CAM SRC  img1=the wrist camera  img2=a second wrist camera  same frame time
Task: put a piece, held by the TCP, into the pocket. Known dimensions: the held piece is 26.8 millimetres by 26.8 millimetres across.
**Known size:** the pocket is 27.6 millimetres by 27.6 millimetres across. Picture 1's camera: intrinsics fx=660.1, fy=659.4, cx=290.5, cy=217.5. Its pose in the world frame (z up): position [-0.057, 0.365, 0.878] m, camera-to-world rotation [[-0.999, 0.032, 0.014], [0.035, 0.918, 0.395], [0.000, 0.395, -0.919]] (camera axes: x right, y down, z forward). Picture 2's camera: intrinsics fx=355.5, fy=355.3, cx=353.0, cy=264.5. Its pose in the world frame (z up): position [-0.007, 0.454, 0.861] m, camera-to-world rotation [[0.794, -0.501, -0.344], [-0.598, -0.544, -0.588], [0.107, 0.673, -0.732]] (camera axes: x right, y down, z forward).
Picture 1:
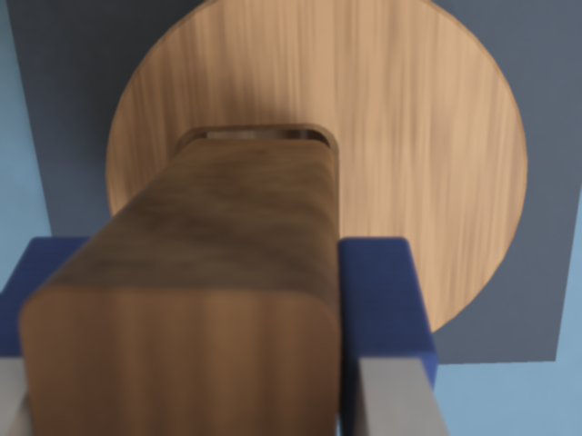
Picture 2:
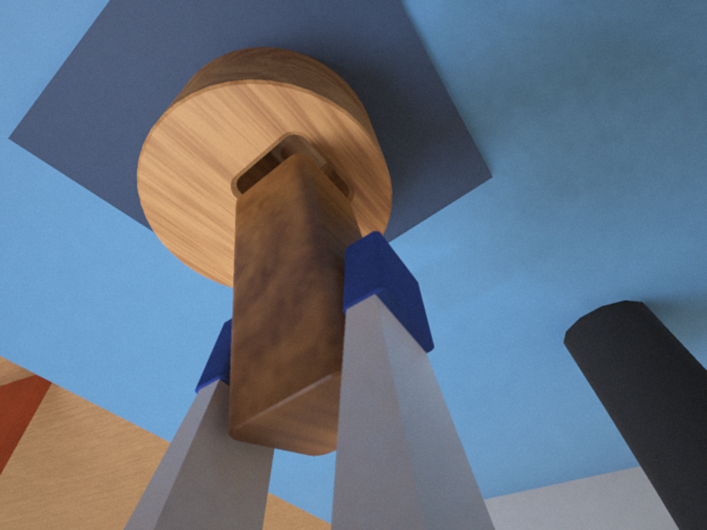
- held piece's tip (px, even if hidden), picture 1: (258, 211)
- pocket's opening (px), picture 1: (259, 202)
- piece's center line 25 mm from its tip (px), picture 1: (241, 261)
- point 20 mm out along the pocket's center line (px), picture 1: (253, 248)
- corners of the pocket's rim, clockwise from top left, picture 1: (180, 135), (330, 130), (332, 264), (194, 269)
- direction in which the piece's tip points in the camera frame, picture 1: [0.05, -0.30, 0.95]
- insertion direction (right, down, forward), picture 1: [0.00, -0.39, 0.92]
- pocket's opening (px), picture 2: (294, 191)
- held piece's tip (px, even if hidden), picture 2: (295, 205)
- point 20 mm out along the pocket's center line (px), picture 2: (293, 229)
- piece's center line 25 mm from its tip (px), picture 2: (305, 262)
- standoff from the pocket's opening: 6.7 mm
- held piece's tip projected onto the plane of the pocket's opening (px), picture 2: (295, 193)
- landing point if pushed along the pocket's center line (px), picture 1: (260, 198)
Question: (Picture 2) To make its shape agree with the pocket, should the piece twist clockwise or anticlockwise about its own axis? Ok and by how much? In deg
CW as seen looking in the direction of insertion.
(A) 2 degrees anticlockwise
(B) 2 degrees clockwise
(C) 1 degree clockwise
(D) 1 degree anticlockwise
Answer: A
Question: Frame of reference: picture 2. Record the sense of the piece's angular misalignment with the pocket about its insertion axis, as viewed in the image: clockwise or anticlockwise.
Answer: clockwise
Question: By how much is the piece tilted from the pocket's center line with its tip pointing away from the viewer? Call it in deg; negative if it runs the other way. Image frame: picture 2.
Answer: -2
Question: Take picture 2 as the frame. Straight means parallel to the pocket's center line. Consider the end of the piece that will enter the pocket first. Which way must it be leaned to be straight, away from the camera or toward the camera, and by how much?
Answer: Away from the camera, 2°
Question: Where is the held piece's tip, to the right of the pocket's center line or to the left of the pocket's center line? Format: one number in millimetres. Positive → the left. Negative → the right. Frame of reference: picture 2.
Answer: -0.5
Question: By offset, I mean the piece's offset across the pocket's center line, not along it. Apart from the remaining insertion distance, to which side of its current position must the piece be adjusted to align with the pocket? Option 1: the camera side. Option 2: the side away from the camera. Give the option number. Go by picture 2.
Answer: 1
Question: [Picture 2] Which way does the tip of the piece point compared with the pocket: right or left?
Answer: Left
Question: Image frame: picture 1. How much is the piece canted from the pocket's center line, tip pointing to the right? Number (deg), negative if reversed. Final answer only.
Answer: 4
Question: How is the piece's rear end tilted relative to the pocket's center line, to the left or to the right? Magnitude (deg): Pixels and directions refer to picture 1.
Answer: 4 degrees left
